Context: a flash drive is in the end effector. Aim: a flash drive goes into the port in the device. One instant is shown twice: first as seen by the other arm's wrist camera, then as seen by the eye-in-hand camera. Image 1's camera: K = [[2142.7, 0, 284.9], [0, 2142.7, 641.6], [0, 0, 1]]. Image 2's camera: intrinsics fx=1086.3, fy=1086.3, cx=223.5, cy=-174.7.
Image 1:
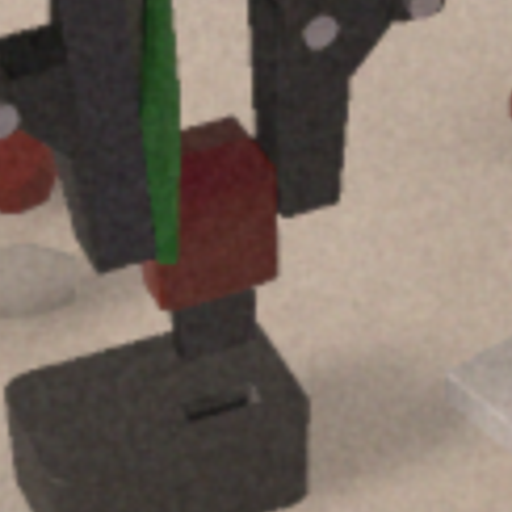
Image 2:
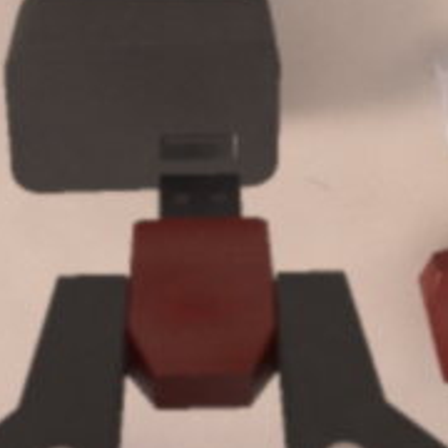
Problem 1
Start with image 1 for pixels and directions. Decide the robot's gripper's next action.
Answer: Shift the flash drive 1.1 mm nearer to the camera. Then guide it straight in.

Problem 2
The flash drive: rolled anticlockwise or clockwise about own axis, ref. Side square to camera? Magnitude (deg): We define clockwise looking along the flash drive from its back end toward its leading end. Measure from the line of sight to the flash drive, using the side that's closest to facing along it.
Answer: Anticlockwise, 20.2 degrees

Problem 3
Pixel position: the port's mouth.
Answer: (219, 402)

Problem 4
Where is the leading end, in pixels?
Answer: (214, 343)

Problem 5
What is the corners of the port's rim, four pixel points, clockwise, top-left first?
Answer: (176, 403), (250, 382), (262, 400), (188, 423)

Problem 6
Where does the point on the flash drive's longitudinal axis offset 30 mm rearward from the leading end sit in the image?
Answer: (204, 179)

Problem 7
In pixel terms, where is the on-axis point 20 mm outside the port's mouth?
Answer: (216, 299)

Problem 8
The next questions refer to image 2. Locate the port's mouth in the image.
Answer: (197, 147)

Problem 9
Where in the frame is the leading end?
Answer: (199, 185)

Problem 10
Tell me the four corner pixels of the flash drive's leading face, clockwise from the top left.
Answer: (159, 173), (240, 172), (239, 197), (159, 198)

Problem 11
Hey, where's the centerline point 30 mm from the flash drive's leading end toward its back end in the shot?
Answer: (202, 343)

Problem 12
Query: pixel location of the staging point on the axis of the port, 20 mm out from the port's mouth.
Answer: (201, 233)

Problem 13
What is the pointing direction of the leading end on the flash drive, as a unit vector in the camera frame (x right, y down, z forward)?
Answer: [-0.03, -0.34, 0.94]

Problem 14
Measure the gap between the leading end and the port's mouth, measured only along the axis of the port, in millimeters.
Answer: 10.8 mm

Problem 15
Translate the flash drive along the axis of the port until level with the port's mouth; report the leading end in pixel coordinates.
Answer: (197, 141)

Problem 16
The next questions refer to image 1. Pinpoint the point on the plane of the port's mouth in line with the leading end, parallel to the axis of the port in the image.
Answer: (217, 397)
